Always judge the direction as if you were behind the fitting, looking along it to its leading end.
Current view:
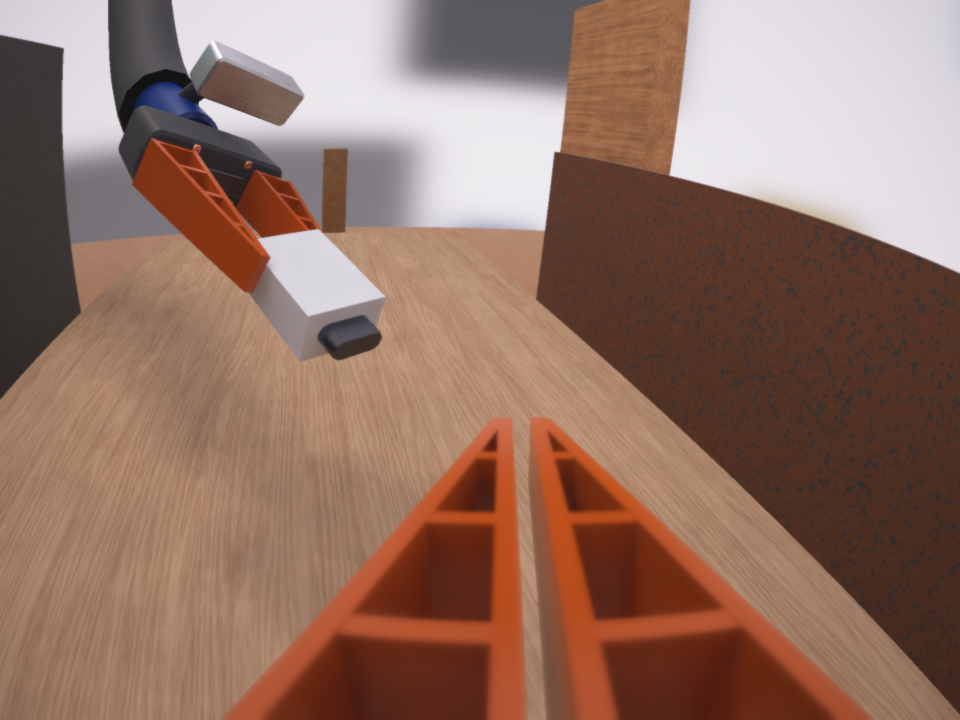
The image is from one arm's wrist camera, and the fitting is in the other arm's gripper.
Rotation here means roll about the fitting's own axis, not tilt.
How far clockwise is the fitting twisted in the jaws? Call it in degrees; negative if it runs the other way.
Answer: 21
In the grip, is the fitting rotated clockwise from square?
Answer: yes
